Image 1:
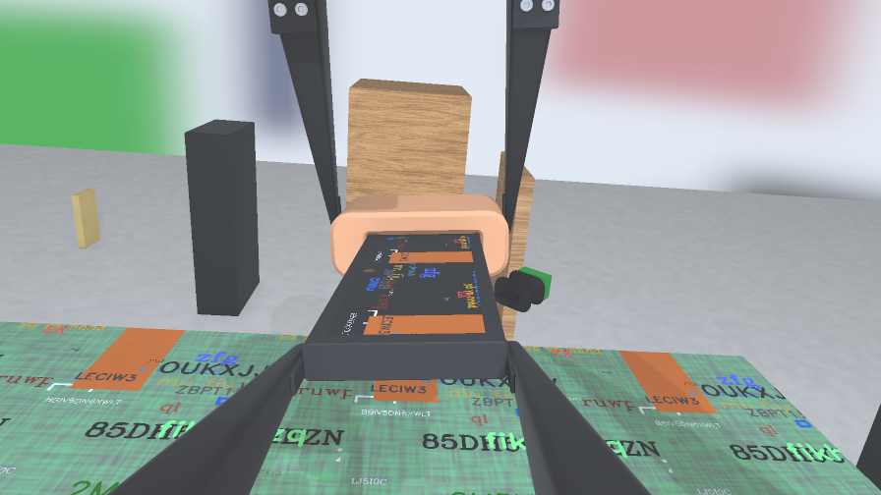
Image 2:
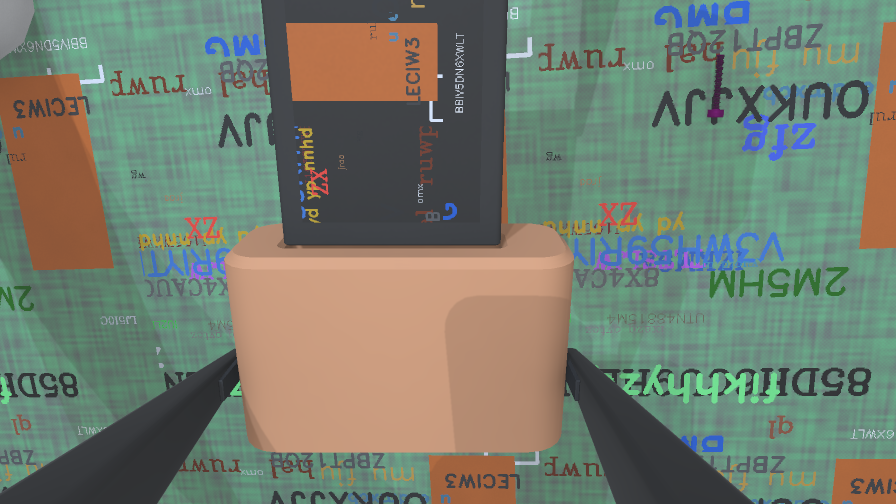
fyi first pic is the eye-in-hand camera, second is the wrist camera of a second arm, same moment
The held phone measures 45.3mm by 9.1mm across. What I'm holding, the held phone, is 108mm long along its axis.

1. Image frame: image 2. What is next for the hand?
It's lined up and straight, so push it straight in.

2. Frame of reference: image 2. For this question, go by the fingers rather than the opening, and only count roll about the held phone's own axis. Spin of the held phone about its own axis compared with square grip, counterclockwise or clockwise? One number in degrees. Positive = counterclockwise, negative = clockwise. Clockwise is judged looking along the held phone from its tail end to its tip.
0.0

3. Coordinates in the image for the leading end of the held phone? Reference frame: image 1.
(423, 245)

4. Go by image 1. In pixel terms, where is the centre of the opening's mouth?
(423, 244)

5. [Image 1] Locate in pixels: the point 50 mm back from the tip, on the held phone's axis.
(417, 282)

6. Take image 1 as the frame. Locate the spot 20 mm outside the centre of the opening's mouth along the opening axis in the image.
(421, 257)

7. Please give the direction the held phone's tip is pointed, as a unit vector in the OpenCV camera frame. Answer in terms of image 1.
[0.01, -0.24, 0.97]

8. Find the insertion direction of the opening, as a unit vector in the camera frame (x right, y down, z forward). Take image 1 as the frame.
[0.01, -0.24, 0.97]

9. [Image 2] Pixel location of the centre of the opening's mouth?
(393, 239)

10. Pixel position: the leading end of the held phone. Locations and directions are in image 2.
(393, 239)

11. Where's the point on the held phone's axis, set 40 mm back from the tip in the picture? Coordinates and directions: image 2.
(387, 41)

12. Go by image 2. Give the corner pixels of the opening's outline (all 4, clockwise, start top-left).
(292, 232), (499, 232), (503, 247), (280, 247)

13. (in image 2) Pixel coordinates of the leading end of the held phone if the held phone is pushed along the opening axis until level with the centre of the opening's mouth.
(393, 239)

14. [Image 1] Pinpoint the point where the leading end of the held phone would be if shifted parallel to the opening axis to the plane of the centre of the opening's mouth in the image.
(423, 244)
